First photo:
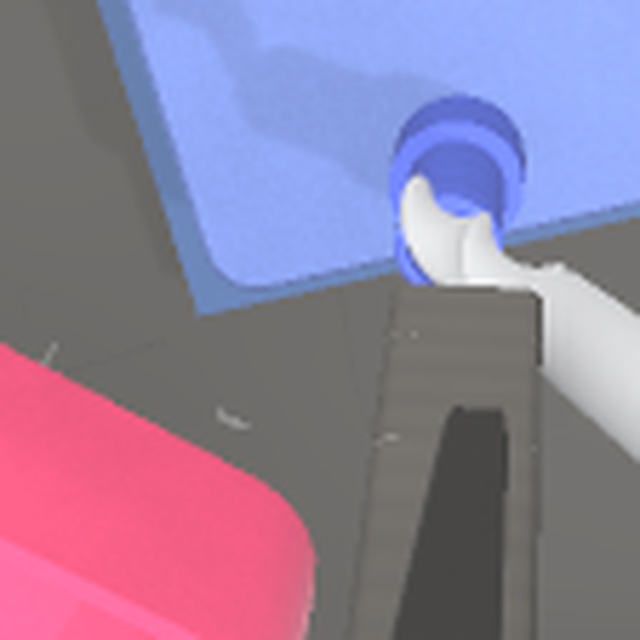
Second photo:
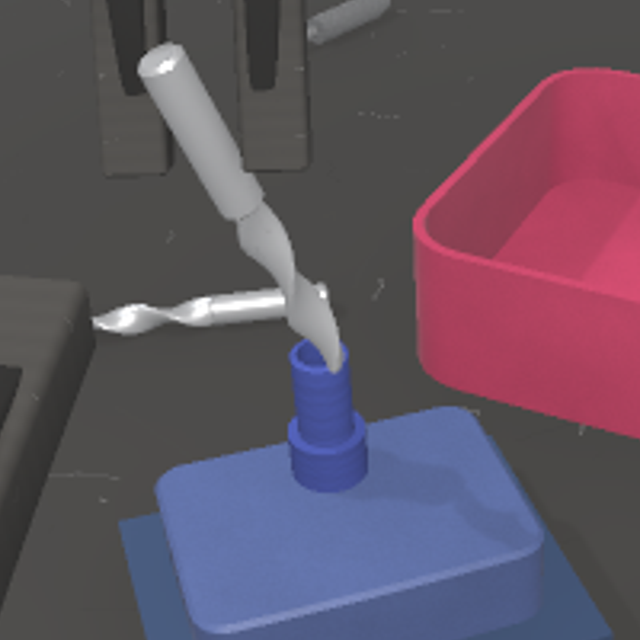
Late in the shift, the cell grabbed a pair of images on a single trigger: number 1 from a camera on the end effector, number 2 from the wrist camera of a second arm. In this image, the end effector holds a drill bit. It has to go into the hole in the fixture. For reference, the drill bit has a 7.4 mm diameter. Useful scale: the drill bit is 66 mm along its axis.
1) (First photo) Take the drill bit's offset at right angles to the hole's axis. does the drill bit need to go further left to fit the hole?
no

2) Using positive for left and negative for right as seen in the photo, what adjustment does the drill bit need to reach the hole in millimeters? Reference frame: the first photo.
-3.4 mm

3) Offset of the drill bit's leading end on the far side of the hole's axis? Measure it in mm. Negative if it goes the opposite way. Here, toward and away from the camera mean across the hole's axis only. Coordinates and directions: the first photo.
-4.1

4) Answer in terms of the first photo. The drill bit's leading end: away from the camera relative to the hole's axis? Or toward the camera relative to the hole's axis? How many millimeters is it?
toward, 4.1 mm

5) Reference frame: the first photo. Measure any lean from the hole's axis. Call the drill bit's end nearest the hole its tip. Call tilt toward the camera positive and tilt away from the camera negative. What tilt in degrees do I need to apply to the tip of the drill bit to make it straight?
+11.1°

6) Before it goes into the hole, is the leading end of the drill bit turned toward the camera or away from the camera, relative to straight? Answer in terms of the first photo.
away

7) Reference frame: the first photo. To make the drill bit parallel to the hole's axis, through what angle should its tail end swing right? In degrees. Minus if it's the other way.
-18.0

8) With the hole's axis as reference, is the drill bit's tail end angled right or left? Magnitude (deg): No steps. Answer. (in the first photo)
right, 18.0°
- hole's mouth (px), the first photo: x=448, y=249
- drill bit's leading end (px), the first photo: x=417, y=212
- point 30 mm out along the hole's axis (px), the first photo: x=430, y=393
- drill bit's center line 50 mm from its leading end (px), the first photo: x=619, y=369
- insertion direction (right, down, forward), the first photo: [-0.03, -0.28, 0.96]
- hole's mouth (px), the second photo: x=318, y=352
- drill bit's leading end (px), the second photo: x=334, y=357
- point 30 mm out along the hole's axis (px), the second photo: x=306, y=205
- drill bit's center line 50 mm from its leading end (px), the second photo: x=206, y=141
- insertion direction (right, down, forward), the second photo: [-0.02, 0.88, 0.47]
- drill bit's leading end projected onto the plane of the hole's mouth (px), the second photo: x=335, y=367
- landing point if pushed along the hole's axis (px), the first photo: x=418, y=205
